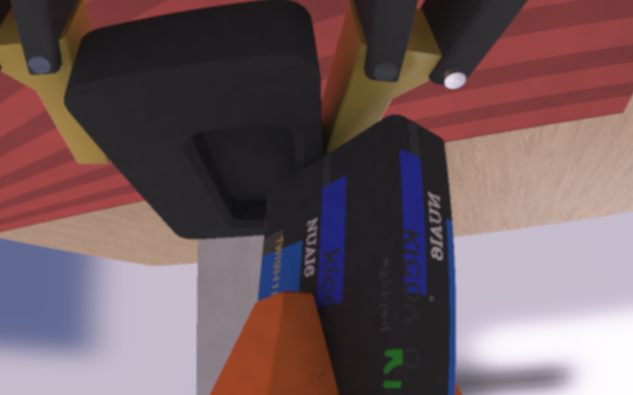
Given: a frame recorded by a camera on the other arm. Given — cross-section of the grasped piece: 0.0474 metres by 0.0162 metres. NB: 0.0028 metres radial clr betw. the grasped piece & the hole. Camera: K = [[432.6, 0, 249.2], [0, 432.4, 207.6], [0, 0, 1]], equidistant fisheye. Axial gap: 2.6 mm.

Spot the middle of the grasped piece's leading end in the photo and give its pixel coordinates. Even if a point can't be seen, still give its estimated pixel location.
(346, 169)
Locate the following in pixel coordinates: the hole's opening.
(255, 188)
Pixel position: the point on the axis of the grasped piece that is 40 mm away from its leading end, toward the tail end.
(339, 350)
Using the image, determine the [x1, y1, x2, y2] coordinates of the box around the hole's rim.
[193, 131, 301, 225]
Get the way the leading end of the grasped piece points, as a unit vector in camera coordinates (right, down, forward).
[0.11, -0.92, 0.38]
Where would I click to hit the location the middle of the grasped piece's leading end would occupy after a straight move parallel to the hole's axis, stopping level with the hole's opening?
(345, 159)
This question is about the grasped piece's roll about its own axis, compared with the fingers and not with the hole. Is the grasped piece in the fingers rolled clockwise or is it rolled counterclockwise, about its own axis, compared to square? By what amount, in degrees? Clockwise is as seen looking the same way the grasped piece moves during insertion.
0°
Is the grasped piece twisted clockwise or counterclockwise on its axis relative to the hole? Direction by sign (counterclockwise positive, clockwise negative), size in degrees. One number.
-37
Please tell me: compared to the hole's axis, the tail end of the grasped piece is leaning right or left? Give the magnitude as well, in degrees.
Left, 7°
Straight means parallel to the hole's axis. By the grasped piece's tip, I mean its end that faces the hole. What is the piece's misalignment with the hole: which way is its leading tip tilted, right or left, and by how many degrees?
Right, 7 degrees
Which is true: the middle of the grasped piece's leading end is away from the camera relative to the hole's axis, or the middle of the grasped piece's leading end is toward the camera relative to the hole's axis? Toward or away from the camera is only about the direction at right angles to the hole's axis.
Toward
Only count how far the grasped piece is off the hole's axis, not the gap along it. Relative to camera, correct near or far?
Far
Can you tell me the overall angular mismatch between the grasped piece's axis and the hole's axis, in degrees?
7°
